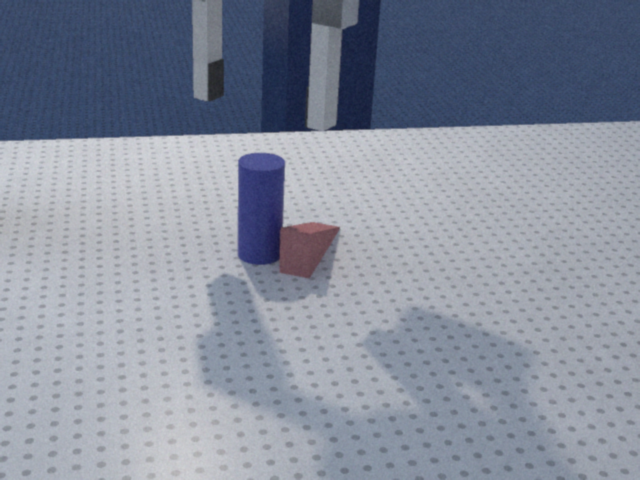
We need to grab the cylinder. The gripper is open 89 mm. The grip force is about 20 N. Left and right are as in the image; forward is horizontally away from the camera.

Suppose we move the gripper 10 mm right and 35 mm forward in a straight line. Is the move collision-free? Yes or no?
Yes
